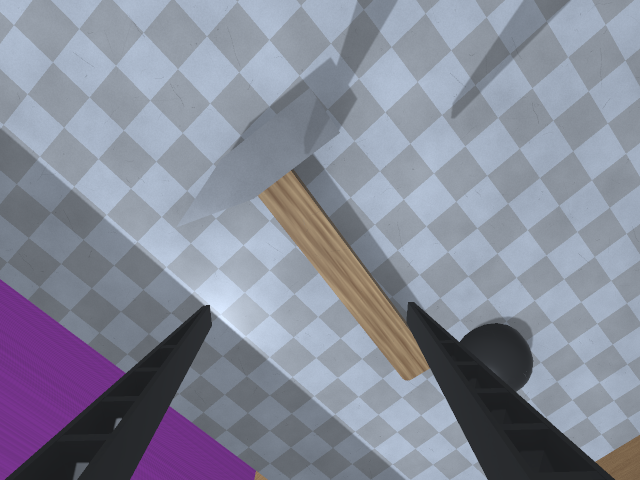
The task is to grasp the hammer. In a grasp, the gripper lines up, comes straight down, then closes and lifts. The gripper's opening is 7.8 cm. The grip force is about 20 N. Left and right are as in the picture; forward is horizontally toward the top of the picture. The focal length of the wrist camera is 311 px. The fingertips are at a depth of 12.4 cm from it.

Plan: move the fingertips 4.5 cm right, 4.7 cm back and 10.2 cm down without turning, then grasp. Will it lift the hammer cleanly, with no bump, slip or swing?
No.

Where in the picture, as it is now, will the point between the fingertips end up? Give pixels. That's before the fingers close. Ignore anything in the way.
(370, 301)

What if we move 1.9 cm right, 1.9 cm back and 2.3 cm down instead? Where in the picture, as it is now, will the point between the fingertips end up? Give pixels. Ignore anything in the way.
(348, 325)

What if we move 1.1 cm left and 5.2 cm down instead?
(289, 266)

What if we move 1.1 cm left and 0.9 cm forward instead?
(280, 294)

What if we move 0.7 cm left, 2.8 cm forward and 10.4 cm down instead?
(300, 202)
